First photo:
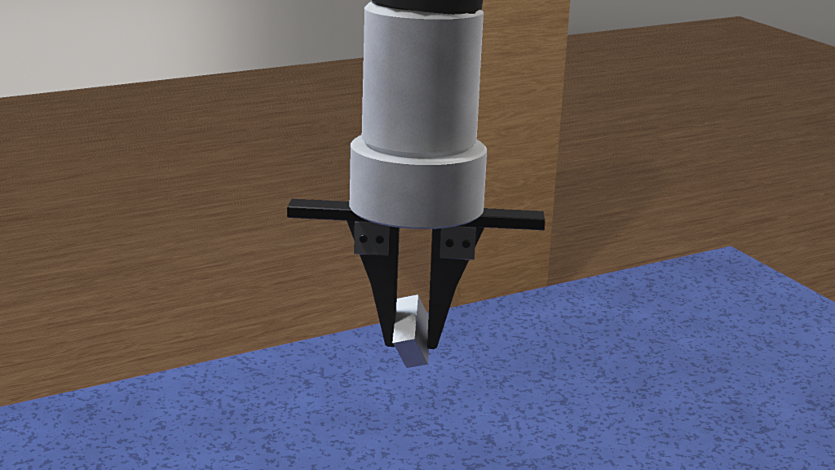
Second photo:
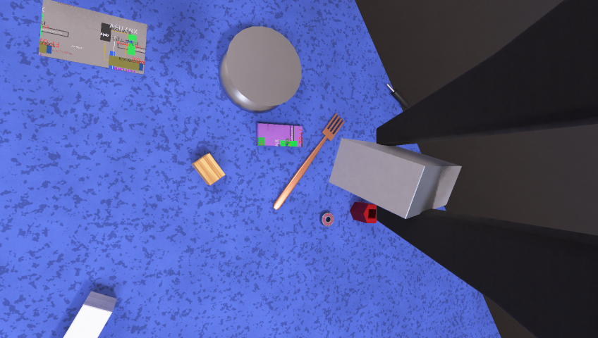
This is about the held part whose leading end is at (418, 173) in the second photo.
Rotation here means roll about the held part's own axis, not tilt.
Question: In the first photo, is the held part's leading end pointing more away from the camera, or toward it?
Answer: Toward

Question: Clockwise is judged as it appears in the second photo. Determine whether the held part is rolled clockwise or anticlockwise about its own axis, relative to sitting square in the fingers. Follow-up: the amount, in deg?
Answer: 20° clockwise

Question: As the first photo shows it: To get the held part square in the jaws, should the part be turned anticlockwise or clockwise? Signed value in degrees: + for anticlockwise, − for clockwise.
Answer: -20

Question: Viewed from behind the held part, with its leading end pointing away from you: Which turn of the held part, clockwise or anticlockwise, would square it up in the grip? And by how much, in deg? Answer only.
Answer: 20° anticlockwise

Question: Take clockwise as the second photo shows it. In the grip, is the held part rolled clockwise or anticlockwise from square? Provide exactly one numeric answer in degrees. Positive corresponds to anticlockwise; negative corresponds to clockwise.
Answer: -20

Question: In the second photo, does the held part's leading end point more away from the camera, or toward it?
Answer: Away
